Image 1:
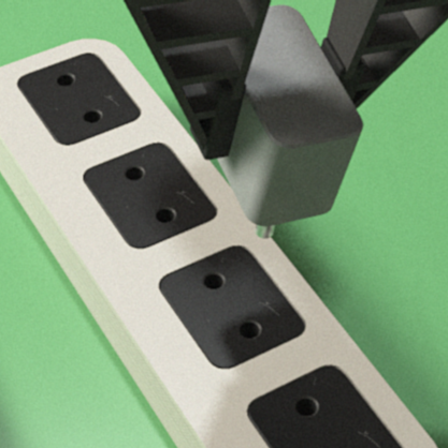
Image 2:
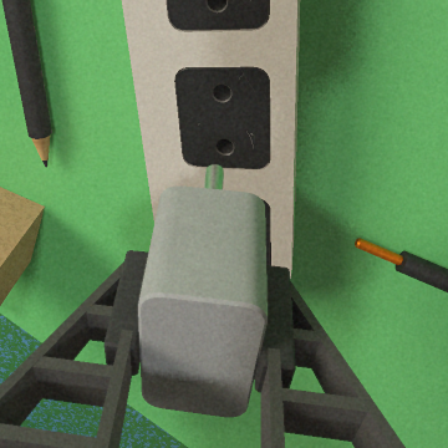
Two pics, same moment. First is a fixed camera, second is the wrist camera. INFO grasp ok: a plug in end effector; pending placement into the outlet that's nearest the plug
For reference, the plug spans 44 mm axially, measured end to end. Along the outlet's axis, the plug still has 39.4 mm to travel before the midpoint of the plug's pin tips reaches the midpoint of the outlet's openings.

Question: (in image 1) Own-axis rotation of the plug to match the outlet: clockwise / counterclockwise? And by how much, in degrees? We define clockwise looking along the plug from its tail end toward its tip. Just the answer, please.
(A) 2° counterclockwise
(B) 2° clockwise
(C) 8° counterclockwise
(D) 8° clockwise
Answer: C
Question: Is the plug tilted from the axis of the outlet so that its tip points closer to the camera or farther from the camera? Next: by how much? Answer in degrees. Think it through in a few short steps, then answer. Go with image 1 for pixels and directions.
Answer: If it were straight, the plug would be seen about 43° from end-on
It's seen about 41° from end-on
Its tail end leans 43 - 41 = 2° closer to the camera, so its tip points farther from the camera
Answer: Farther, 2°
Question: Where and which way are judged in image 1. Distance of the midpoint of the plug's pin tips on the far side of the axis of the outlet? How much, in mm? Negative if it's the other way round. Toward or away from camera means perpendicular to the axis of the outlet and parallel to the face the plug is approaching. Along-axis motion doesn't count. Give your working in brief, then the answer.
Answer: Image 1: tip at [248, 202], outlet at [231, 304]
Image 2: tip at [212, 198], outlet at [223, 121]
Let g be the gap along the axis, d the offset away from image 1's camera, and s the offset to the right in image 1
s ≈ 3.6 mm
In image 1 it looks 24.9 mm out along the axis: 0.61 g + 0.79 d - 0.01 s = 24.9
In image 2 it looks 19.2 mm out along the axis: 0.49 g - 0.85 d + 0.19 s = 19.2
Solving: g = 39.6 mm, d = 1.0 mm
Answer: 1.0
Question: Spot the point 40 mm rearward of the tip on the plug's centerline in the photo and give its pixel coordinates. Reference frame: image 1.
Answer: [282, 84]
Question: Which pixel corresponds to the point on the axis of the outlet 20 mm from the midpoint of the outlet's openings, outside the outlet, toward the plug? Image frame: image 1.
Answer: [232, 256]
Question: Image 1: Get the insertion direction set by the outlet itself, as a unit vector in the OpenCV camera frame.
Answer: [-0.01, 0.60, 0.80]
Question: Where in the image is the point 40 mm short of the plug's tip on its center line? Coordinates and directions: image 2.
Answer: [199, 345]
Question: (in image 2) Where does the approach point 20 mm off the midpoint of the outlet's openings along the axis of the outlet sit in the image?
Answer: [211, 154]
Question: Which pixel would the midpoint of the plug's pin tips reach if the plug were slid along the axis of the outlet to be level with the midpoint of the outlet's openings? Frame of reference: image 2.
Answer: [234, 124]
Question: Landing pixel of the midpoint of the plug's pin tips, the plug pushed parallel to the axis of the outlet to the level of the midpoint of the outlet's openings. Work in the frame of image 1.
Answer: [244, 302]
